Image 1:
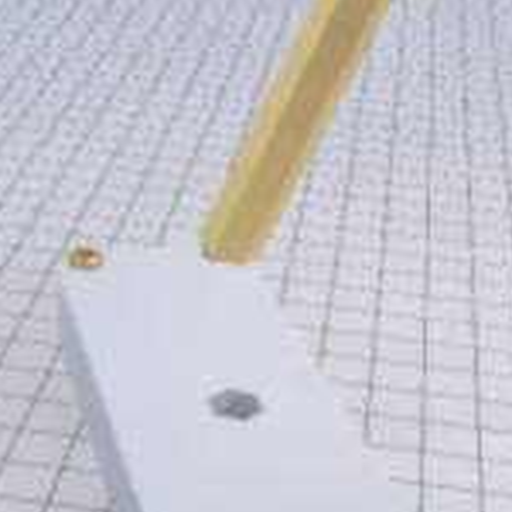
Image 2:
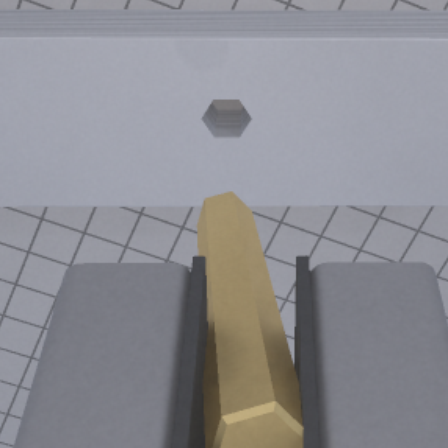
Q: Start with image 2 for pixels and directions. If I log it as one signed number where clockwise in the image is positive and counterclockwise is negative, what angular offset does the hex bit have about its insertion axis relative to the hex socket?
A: -13.1°
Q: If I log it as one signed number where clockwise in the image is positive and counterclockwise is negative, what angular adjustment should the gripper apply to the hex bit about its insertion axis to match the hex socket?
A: 13.1°
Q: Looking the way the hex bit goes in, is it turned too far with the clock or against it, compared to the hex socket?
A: Against it
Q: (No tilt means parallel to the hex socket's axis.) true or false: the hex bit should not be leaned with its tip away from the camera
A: true
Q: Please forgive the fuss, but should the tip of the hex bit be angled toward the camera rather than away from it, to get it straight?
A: Yes
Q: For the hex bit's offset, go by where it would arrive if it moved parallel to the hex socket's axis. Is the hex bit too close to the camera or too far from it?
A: Too far
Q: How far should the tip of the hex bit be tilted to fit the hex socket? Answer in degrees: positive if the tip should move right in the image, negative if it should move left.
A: +3.2°
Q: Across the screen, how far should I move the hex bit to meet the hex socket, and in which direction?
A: 0.9 mm to the left
